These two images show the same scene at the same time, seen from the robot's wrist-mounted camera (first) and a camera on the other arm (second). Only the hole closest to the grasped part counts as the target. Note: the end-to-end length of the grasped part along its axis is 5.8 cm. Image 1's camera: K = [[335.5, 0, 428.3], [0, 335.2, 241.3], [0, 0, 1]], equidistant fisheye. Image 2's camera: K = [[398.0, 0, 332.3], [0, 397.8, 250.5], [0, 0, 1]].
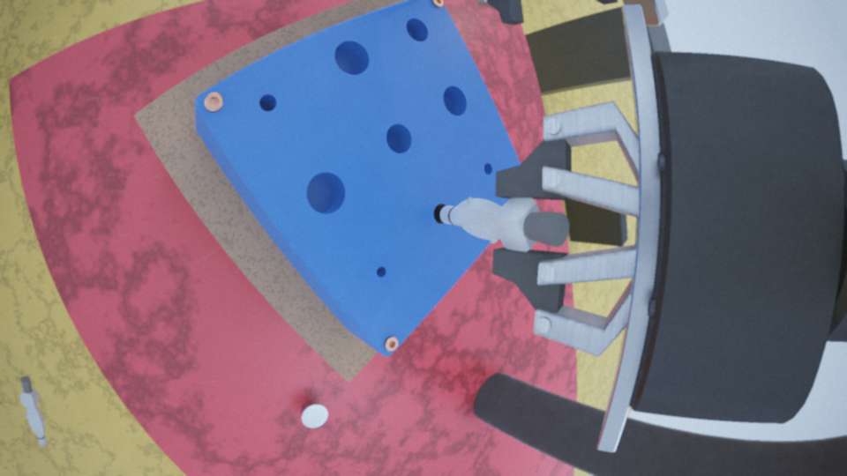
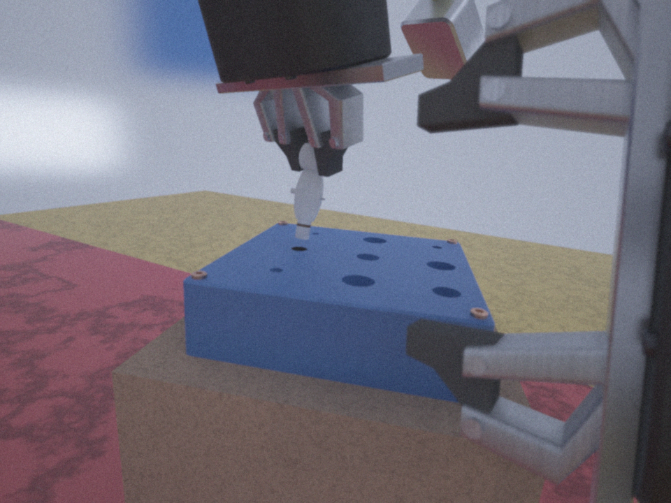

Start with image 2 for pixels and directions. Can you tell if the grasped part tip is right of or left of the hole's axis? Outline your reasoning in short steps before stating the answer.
Leading end at (301, 238), hole at (299, 248)
Gap along the axis ≈ 5.6 mm
Pushed straight in, it lands at (301, 248)
Its miss has a component of 2.0 px right
Scale that way ≈ 1.88 px/mm
Offset = 2.0 / 1.88 = 1.1 mm
=> Right
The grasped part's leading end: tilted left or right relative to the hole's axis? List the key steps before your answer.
Leading end at (301, 238)
30 mm back along its center line: (311, 182)
If it were straight, that would be at (304, 181)
The difference has a component of 6.8 px right
At about 1.94 px/mm, that's 6.8 / 1.94 = 3.5 mm
Its tail end leans asin(3.5 / 30) = 7° that way, so its leading end points left
=> Left
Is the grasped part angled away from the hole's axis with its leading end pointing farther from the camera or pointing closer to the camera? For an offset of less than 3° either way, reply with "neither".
Closer
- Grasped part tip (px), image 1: (447, 214)
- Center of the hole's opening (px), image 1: (441, 213)
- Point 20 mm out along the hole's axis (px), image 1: (475, 215)
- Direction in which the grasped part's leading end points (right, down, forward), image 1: [-0.47, -0.13, 0.87]
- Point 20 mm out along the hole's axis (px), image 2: (300, 211)
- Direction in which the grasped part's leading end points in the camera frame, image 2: [-0.17, 0.98, 0.13]
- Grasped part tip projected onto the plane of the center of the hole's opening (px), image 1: (438, 214)
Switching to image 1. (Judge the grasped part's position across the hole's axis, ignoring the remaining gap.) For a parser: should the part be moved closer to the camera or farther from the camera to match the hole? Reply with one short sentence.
It should be moved farther from the camera.
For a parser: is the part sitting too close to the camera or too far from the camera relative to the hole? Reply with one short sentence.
It is too close to the camera.
